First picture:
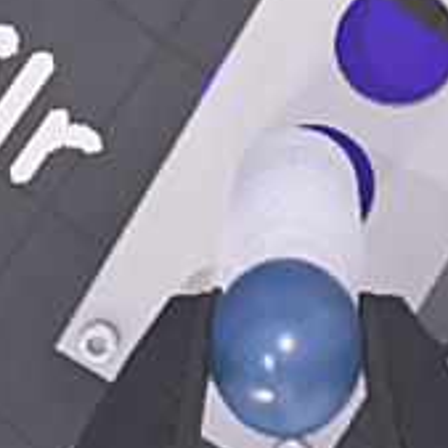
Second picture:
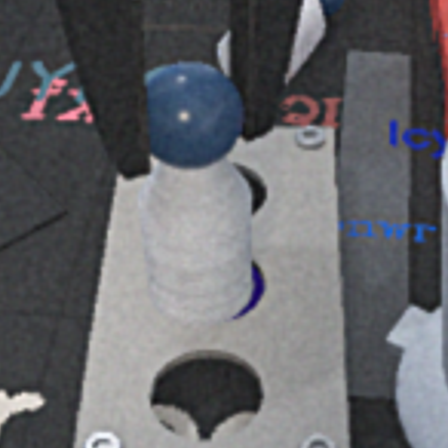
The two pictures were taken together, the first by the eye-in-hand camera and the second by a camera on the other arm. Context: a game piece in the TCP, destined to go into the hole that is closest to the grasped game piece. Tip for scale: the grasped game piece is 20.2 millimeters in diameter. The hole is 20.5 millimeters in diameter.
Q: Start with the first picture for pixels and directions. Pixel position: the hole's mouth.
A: (312, 186)
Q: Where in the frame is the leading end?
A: (295, 187)
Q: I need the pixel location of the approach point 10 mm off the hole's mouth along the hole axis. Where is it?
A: (312, 214)
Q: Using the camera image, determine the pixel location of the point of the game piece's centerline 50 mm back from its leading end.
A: (283, 388)
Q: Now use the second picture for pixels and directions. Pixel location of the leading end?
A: (200, 289)
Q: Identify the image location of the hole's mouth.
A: (213, 283)
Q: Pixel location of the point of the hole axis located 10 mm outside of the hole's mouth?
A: (211, 247)
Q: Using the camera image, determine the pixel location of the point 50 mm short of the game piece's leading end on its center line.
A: (187, 77)
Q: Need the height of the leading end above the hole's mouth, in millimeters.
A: 0.2 mm
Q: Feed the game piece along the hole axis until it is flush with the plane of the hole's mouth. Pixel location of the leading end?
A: (200, 289)
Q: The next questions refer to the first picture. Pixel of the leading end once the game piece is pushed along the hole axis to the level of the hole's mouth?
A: (295, 187)
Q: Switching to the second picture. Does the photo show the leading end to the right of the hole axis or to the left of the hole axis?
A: left
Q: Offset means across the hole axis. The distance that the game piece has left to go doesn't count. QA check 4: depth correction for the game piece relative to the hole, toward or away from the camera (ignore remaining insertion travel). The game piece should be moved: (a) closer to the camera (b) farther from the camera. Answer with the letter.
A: b
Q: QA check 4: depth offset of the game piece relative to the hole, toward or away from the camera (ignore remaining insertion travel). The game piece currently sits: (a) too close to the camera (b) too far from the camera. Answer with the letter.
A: a
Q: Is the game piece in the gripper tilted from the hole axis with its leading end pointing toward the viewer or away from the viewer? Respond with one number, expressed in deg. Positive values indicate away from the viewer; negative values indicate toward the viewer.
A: 0
